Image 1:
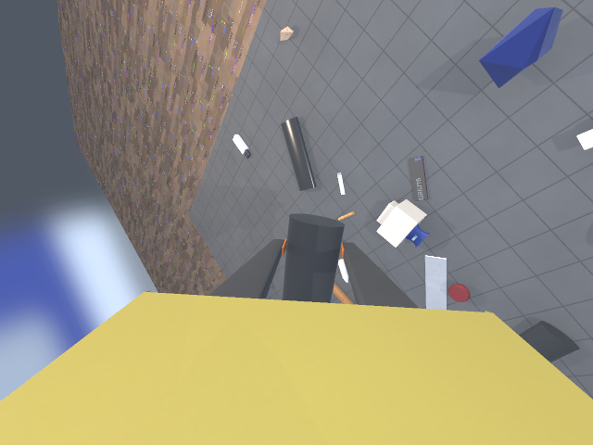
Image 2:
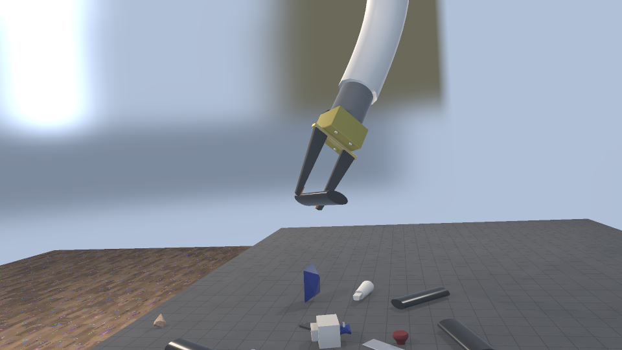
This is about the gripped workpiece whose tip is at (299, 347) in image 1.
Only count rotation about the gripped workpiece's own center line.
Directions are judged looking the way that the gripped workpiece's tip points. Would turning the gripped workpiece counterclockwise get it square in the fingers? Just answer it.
yes
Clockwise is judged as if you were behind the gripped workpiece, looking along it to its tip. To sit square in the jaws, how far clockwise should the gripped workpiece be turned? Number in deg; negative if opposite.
-11
